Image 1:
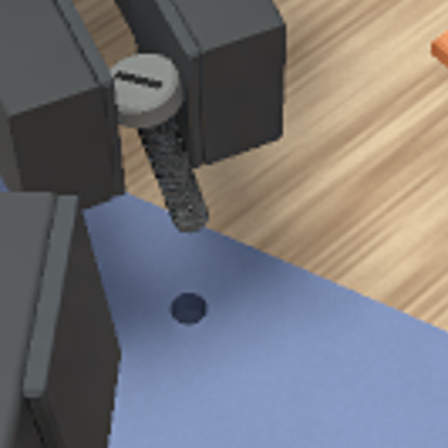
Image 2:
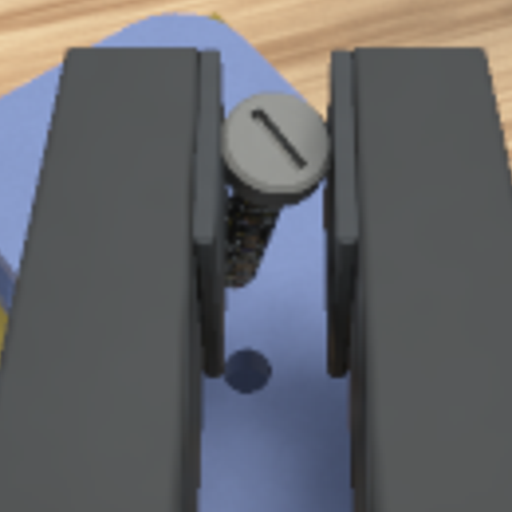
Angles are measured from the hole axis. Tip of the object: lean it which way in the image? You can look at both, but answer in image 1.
Left
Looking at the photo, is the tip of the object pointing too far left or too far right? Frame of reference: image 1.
It's pointing too far right.
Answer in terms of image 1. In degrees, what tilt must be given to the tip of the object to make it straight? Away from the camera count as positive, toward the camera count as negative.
+4°
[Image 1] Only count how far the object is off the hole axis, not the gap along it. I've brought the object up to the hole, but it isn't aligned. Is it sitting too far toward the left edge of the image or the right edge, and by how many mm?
The right edge, 0.8 mm
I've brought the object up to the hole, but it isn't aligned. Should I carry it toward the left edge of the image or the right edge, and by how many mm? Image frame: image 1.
The left edge, 0.8 mm
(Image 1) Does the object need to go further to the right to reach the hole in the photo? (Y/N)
N
